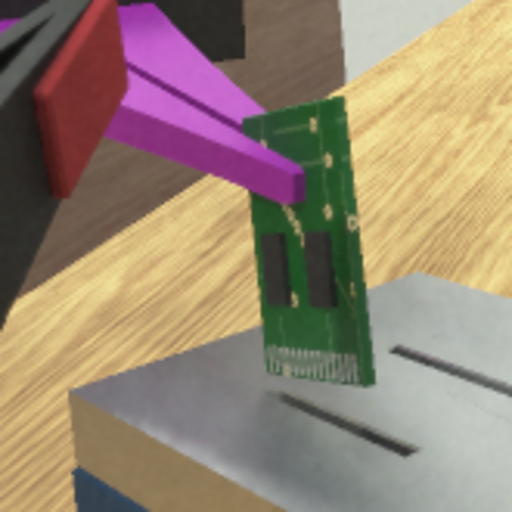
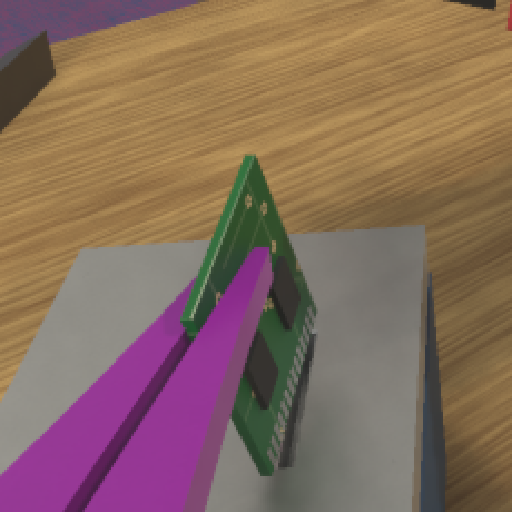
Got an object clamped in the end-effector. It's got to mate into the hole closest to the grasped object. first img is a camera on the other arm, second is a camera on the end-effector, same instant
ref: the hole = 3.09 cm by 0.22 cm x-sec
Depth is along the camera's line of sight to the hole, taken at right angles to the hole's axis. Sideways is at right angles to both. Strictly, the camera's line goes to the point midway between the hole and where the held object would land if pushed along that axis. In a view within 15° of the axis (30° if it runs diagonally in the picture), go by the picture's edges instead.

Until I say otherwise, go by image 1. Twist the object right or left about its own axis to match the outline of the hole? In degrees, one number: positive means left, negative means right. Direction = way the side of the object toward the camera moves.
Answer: -8

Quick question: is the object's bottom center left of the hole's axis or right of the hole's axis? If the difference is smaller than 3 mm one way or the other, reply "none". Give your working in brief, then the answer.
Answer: Bottom at x=318, y=379, hole at x=338, y=419
Gap along the axis ≈ 4.7 mm
Pushed straight in, it lands at x=321, y=412
Its miss has a component of 16.9 px left
Scale that way ≈ 7.49 px/mm
Offset = 16.9 / 7.49 = 2.3 mm
Answer: none

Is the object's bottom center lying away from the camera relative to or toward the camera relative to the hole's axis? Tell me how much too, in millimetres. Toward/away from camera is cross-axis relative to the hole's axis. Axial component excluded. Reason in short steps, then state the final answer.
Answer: Image 1: bottom at x=318, y=379, hole at x=338, y=419
Image 2: bottom at x=291, y=388, hole at x=298, y=393
Let g be the gap along the axis, d the offset away from image 1's camera, and s the offset to the right in image 1
s ≈ -2.3 mm
In image 1 it looks 5.6 mm out along the axis: 0.92 g + 0.39 d = 5.6
In image 2 it looks 1.0 mm out along the axis: 0.76 g - 0.45 d + 0.48 s = 1.0
Solving: g = 4.7 mm, d = 3.3 mm
Answer: away, 3.3 mm

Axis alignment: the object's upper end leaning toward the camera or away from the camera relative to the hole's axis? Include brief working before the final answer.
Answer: If it were straight, the object would be seen about 69° from end-on
It's seen about 82° from end-on
Its upper end leans 82 - 69 = 13° away from the camera, so its bottom points toward the camera
Answer: away

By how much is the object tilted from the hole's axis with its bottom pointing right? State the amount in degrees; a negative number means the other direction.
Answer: 1
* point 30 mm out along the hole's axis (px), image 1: x=319, y=201
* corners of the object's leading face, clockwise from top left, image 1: x=266, y=373, x=277, y=371, x=376, y=385, x=365, y=387
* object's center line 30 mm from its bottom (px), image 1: x=295, y=157
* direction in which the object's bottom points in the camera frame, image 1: [0.12, 0.99, -0.11]
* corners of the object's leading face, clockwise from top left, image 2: x=308, y=311, x=317, y=311, x=272, y=477, x=261, y=477
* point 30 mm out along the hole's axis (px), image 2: x=275, y=241
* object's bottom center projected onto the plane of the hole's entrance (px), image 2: x=295, y=411
